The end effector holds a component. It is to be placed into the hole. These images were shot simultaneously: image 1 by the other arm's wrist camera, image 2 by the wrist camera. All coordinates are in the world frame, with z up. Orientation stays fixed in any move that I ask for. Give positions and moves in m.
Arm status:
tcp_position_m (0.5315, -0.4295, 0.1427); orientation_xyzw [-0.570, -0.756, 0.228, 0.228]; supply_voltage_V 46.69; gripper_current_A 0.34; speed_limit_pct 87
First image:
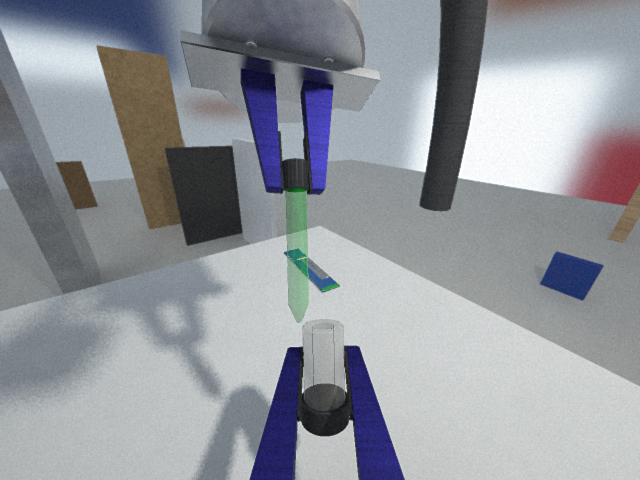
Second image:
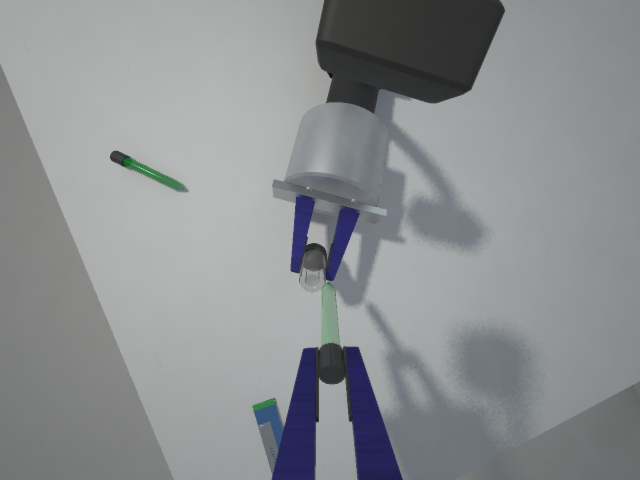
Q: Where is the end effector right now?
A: (0.5315, -0.4295, 0.1427)
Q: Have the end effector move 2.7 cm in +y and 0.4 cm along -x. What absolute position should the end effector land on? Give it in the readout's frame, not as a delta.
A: (0.5275, -0.4025, 0.1427)
